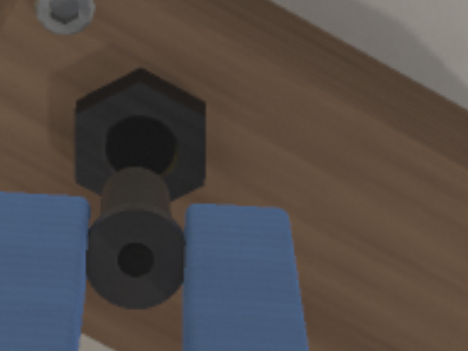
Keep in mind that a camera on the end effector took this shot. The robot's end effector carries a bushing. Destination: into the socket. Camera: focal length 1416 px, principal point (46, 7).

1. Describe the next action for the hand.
Swing the bushing's tail end 11.1° away from the viewer, pivoting on its tip. Move the bushing 5.1 mm away from the viewer. Then guide it straight in.
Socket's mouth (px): (140, 150)
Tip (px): (135, 200)
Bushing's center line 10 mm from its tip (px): (135, 232)
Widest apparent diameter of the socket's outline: 70 px
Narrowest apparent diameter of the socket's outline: 62 px
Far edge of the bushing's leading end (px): (133, 232)
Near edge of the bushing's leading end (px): (137, 167)
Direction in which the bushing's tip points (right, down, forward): [0.06, -0.18, 0.98]
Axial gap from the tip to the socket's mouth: 21.1 mm
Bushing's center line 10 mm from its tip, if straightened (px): (132, 251)
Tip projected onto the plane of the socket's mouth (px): (140, 111)
